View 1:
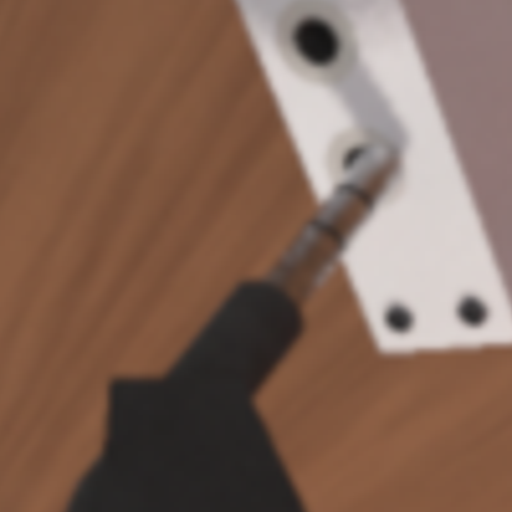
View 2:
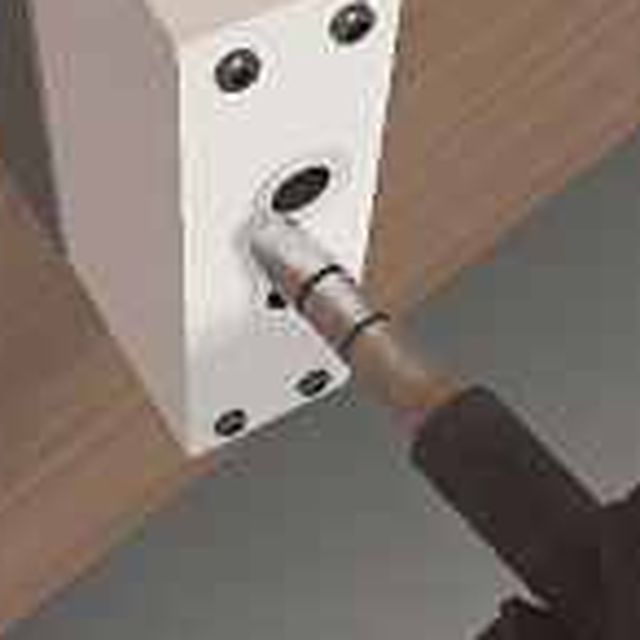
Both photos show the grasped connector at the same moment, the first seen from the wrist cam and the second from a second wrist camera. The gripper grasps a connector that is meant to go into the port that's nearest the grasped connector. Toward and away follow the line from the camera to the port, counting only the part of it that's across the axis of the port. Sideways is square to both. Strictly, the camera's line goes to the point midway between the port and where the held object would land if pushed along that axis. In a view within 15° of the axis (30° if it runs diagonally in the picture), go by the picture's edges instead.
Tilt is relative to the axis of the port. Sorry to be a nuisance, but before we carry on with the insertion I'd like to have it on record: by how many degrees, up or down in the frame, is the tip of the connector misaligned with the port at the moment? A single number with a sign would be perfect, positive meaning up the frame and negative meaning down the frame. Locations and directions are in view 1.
+6°
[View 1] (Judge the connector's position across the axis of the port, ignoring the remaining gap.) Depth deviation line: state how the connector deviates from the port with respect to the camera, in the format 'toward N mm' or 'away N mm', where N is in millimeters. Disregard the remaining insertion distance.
toward 5.2 mm
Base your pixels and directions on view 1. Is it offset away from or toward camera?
Toward
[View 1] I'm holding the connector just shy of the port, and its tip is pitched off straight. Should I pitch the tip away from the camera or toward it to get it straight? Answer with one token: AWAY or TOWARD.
AWAY
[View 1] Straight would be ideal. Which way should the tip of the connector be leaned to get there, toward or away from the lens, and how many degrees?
Away from the lens, 10°
